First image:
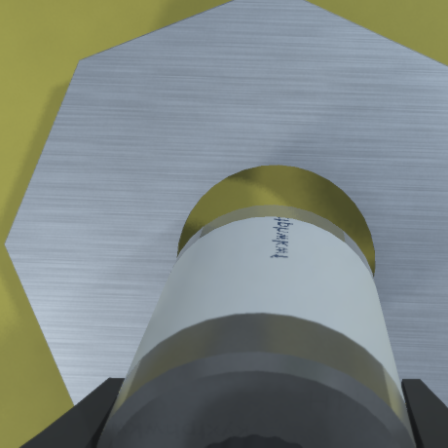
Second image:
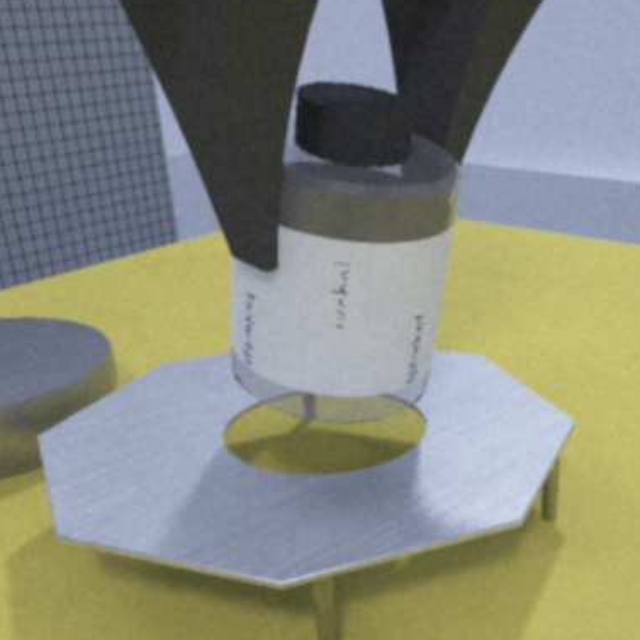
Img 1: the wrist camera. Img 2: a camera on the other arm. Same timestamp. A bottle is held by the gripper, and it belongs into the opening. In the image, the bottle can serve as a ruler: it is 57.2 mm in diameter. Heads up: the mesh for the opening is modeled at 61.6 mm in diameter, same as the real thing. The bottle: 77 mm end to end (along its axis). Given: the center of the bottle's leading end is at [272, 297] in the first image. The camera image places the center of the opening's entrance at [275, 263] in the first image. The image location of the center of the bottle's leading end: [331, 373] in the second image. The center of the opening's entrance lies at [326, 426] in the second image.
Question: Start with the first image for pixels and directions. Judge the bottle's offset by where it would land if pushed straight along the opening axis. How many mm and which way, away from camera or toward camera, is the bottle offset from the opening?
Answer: 4.1 mm away from the camera.
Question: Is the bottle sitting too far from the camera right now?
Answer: Yes
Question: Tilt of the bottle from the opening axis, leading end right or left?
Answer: left
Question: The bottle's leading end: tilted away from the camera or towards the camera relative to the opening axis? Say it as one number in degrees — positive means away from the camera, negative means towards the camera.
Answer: -11
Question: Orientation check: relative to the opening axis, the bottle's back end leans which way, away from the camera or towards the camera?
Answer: away
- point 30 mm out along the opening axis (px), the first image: [270, 297]
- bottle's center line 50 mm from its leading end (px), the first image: [261, 435]
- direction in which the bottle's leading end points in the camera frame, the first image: [0.00, -0.30, 0.95]
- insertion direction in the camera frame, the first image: [0.02, -0.10, 0.99]
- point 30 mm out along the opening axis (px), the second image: [318, 332]
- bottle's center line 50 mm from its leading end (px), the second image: [346, 206]
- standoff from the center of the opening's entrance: 18.5 mm
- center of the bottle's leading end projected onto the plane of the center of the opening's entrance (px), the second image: [335, 430]
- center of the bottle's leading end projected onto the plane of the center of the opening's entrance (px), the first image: [275, 276]
